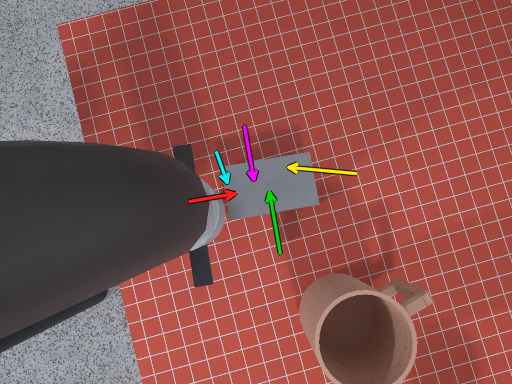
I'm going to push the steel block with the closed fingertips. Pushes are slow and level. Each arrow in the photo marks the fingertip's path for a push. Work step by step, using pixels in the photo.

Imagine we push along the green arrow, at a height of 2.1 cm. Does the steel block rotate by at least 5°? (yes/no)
Center of mass: [269, 187]
Path: [280, 253] to [269, 192]
Looking along the push, its line passes 0.1 cm left of the center of mass.
That leaves almost no lever to turn it.
Answer: no
